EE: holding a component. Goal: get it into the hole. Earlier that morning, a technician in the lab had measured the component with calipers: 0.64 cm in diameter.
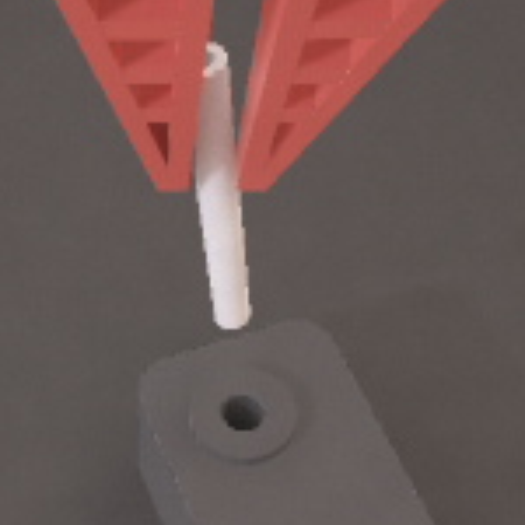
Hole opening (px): (243, 411)
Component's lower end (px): (232, 315)
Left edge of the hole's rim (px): (222, 408)
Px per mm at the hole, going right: 4.9
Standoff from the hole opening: 21.1 mm

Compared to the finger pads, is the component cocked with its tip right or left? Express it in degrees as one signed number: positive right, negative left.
10

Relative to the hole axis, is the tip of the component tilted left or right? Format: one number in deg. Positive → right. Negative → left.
10

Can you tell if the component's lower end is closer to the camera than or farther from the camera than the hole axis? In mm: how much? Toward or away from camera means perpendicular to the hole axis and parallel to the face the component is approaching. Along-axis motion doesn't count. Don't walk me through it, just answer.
5.8 mm farther

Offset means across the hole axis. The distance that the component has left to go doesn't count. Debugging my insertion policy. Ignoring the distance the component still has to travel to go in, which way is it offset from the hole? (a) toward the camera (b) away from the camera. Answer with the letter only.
b
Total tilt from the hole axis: 10 degrees
